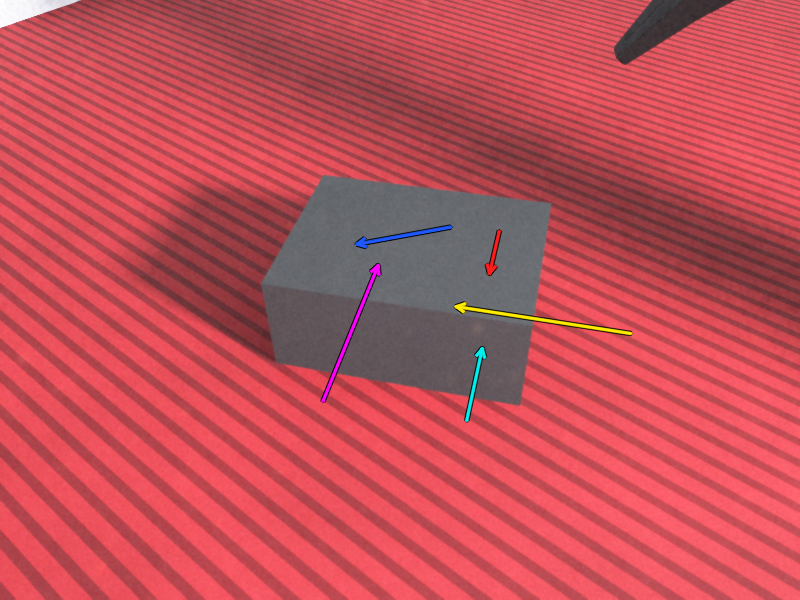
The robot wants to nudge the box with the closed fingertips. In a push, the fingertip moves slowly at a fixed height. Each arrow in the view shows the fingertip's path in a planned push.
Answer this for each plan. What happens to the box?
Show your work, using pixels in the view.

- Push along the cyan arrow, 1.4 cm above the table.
Center of mass: (415, 282)
Path: (466, 420) to (482, 348)
Looking along the push, its line passes 3.8 cm right of the center of mass.
Pushing on the right turns it counterclockwise.
Answer: It slides, and turns counterclockwise by about 20° (seen from above).
